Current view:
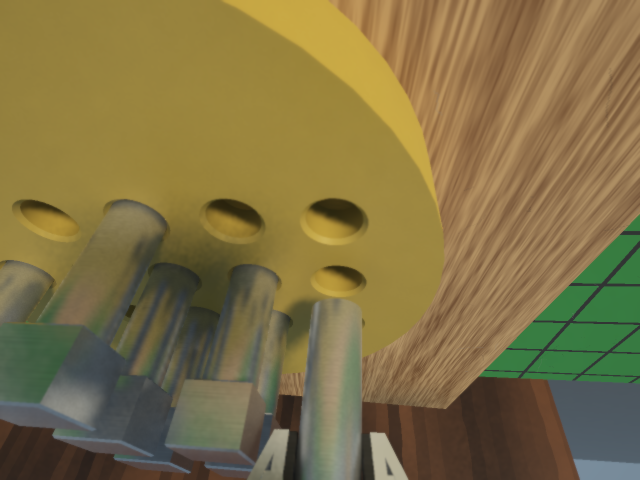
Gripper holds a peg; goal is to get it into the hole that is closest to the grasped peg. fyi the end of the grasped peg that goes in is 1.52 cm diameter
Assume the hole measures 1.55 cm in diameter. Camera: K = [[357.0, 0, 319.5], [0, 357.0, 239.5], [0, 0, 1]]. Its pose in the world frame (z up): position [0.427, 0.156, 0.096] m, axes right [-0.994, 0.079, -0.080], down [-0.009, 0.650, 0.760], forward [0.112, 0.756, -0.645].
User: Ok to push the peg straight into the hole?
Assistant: Yes. It's lined up and straight, so slide it straight in.
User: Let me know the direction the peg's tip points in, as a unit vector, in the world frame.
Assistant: [0.00, 0.00, -1.00]
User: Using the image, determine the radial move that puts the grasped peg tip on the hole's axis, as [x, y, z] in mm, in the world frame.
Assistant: [0.0, 0.1, 0.0]
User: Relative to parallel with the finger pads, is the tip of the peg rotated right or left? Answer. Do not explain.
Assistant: right
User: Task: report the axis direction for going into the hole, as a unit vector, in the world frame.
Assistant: [0.00, 0.00, -1.00]
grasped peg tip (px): (336,311)
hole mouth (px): (338,282)
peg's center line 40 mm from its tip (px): (328,465)
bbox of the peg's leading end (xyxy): [311, 298, 361, 323]
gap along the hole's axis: 11 mm
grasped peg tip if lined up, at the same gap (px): (336,311)
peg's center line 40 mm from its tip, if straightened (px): (328,464)
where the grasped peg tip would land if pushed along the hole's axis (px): (338,282)
